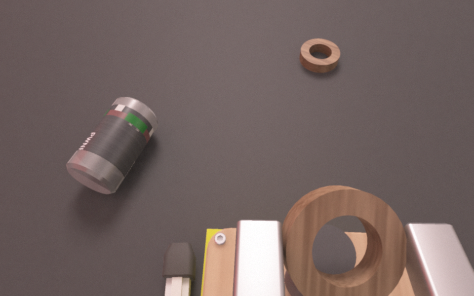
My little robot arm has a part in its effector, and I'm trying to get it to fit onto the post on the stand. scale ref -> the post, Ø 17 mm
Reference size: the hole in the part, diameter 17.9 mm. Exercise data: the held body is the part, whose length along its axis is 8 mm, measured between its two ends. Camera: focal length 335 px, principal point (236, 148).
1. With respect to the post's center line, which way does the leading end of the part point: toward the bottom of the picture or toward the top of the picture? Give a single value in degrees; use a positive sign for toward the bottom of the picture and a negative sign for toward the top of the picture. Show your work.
Leading end at (335, 241)
10 mm back along its center line: (350, 253)
If it were straight, that would be at (344, 229)
The difference has a component of 22.6 px toward the bottom of the picture
At about 4.09 px/mm, that's 22.6 / 4.09 = 5.5 mm
Its top leans asin(5.5 / 10) = 33° that way, so its leading end points toward the top of the picture
Answer: -33
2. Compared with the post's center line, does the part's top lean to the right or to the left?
right
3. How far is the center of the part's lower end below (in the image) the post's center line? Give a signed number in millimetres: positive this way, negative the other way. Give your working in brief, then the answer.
Leading end at (335, 241), post at (327, 251)
Gap along the axis ≈ 10.1 mm
Pushed straight on, it lands at (327, 252)
Its miss has a component of 0.8 px toward the bottom of the picture
Scale that way ≈ 3.41 px/mm
Offset = 0.8 / 3.41 = 0.2 mm
Answer: +0.2
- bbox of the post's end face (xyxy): [298, 224, 356, 281]
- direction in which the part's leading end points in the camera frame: [-0.07, -0.01, 1.00]
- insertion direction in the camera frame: [0.01, 0.55, 0.84]
